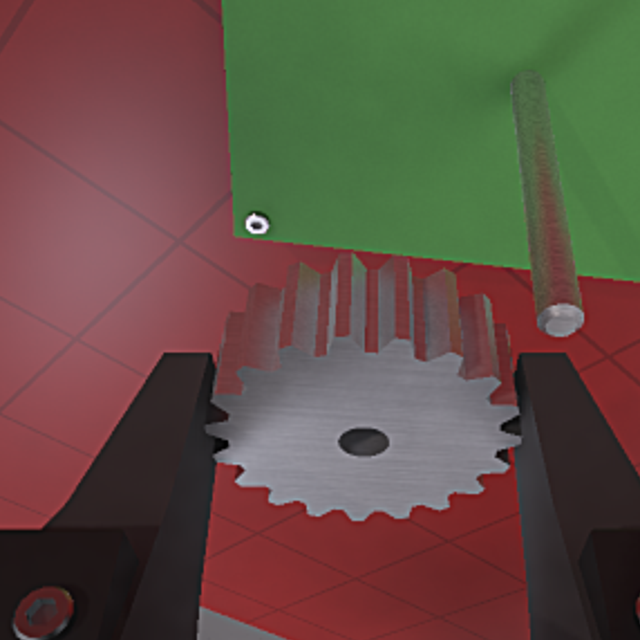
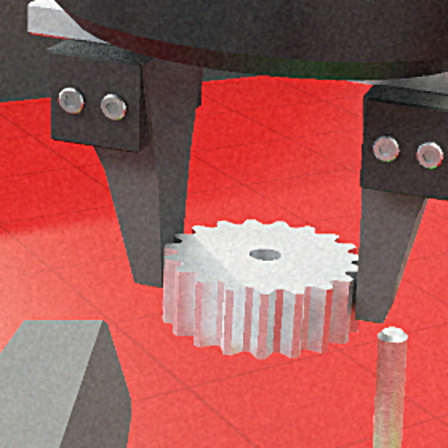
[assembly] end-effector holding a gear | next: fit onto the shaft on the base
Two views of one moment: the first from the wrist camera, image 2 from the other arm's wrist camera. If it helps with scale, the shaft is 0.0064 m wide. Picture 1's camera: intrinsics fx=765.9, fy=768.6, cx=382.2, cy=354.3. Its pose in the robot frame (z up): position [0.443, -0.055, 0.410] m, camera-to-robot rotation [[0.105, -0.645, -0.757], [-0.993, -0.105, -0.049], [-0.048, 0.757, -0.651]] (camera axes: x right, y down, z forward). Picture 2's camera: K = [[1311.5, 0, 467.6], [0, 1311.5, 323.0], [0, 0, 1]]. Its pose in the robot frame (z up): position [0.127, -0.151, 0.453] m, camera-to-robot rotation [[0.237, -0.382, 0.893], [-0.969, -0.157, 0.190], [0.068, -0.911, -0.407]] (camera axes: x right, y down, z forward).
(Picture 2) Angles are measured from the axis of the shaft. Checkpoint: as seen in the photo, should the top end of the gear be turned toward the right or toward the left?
left
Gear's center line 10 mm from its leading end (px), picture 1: (364,419)
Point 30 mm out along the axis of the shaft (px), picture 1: (589,526)
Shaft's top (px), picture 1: (561,326)
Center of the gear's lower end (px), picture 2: (262,316)
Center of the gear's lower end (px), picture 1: (365,361)
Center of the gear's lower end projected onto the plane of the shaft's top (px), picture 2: (262,327)
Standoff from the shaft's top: 0.0027 m
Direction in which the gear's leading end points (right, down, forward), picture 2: [-0.12, 0.91, 0.40]
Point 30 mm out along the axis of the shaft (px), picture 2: (399,195)

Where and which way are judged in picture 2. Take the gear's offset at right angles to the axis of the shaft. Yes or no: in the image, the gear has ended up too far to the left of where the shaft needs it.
Yes

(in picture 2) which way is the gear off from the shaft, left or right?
left
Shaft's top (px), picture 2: (392,331)
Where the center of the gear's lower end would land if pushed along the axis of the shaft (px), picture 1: (366,347)
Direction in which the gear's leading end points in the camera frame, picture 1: [0.00, -0.75, 0.66]
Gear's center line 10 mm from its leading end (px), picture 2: (264,271)

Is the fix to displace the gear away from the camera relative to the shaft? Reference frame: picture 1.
No

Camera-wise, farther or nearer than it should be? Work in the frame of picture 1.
Farther

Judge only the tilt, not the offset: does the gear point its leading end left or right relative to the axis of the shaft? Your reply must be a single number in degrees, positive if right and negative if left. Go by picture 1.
-3

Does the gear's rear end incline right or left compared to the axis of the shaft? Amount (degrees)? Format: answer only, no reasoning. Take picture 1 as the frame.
Right, 3°
